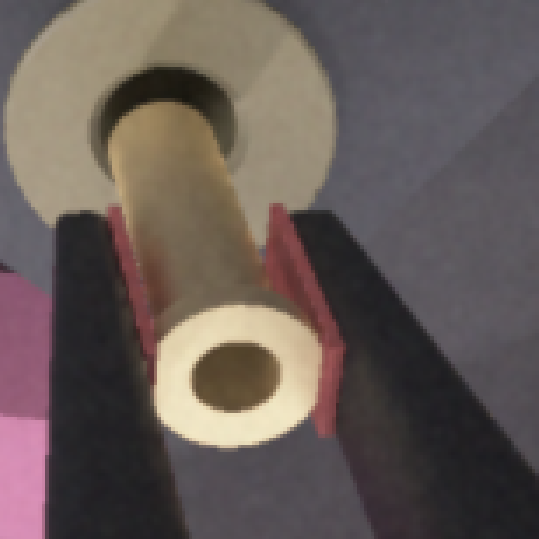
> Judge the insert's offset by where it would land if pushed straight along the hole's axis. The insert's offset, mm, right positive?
-0.8 mm
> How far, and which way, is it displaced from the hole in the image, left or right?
0.8 mm left
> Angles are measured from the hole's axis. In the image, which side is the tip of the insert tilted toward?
Left
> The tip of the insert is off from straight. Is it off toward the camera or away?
toward
